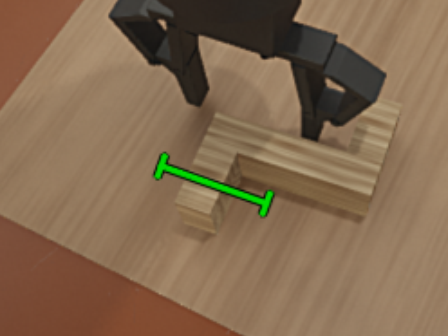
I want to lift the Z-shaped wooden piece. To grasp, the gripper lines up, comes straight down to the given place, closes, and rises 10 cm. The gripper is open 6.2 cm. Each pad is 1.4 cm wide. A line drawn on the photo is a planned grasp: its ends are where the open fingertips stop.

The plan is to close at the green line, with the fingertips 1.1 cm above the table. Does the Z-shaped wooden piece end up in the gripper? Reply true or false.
true
